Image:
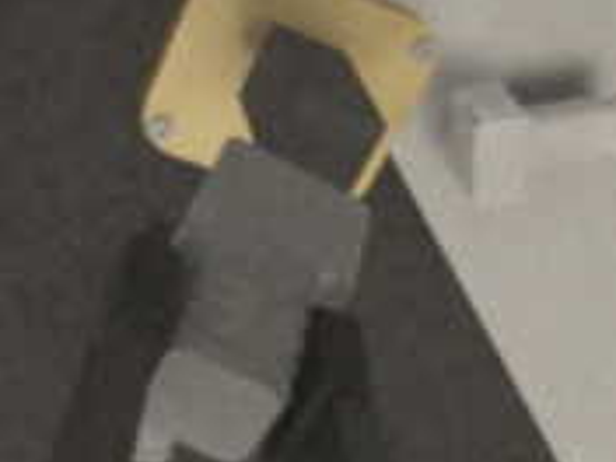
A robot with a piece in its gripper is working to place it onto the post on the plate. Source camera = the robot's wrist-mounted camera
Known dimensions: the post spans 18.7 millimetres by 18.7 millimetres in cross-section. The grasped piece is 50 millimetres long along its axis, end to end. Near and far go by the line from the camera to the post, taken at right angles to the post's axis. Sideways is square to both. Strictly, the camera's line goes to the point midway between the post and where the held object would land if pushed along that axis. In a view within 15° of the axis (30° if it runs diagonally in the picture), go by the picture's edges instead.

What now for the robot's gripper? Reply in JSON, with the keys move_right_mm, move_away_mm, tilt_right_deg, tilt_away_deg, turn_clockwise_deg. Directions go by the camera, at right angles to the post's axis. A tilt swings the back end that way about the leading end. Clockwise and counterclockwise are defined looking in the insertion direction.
{"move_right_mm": 15.4, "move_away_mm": -0.4, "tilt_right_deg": 21, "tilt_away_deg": 2, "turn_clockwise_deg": 0}
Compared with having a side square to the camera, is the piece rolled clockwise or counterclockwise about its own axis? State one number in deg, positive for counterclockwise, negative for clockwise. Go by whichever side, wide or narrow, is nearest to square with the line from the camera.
-10
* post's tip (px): x=325, y=151
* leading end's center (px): x=268, y=226
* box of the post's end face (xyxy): [264, 93, 388, 205]
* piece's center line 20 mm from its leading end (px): x=246, y=291
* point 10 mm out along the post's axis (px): x=336, y=173
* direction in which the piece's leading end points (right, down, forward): [0.23, -0.65, 0.72]
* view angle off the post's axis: 28°
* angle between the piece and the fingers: 14°
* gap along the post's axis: 18.5 mm
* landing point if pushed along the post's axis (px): x=254, y=181
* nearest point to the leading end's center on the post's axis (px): x=345, y=194
